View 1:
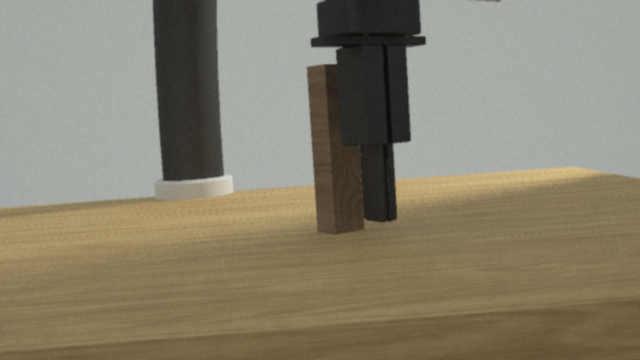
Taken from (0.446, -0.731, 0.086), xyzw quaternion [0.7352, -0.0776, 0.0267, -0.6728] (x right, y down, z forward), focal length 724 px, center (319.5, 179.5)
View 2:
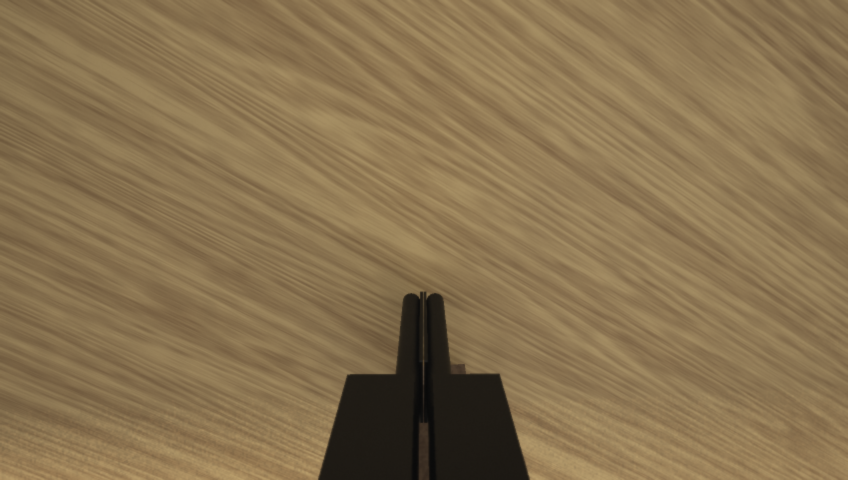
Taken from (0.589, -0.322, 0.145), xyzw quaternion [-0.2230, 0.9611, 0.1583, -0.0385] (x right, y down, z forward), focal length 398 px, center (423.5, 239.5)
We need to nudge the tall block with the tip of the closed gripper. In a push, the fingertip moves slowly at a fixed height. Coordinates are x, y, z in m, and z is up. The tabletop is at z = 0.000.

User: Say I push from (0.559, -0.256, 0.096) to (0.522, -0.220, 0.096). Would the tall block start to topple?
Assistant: Yes.
